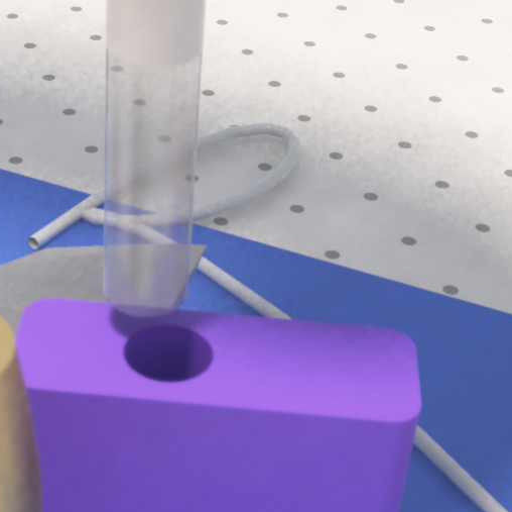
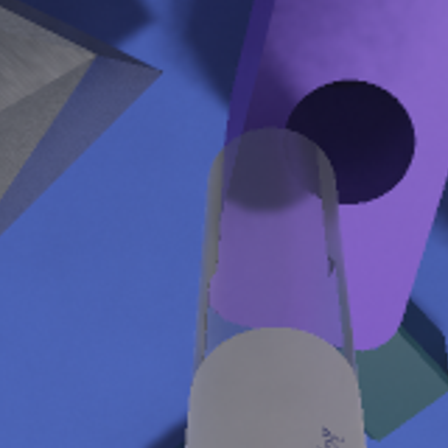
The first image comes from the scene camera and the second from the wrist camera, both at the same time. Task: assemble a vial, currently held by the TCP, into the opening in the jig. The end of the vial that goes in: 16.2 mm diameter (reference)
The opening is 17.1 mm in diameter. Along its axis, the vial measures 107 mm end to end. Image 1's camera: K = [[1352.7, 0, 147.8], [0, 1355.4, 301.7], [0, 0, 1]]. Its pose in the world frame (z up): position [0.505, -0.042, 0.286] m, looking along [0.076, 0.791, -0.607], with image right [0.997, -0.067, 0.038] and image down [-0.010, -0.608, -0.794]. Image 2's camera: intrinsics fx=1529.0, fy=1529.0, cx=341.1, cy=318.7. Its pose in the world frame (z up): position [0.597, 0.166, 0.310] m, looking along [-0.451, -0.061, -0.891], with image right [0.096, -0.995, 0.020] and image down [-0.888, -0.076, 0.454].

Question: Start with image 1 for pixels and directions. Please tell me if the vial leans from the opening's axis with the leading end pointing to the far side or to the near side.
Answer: far side
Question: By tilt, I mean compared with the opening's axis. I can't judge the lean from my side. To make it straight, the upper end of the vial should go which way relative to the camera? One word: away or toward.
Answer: away
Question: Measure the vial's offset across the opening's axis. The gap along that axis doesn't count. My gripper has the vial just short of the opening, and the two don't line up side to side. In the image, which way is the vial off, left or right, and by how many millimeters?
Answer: Left, 4.9 mm
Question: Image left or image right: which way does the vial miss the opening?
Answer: Image left
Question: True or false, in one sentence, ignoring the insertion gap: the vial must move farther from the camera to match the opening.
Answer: False, it must not move farther from the camera.
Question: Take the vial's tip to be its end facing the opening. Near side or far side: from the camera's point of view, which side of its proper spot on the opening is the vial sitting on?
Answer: Far side
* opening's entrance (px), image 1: [168, 352]
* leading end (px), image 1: [145, 293]
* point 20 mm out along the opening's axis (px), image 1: [173, 267]
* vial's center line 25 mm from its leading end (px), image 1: [149, 184]
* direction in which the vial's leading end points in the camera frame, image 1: [-0.03, 0.78, 0.63]
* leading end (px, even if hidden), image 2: [271, 185]
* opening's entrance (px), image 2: [349, 143]
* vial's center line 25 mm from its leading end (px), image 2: [272, 272]
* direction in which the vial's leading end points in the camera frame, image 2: [-0.05, -0.47, 0.88]
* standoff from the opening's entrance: 6.8 mm
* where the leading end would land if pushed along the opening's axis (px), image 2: [272, 165]
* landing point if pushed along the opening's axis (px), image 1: [144, 321]
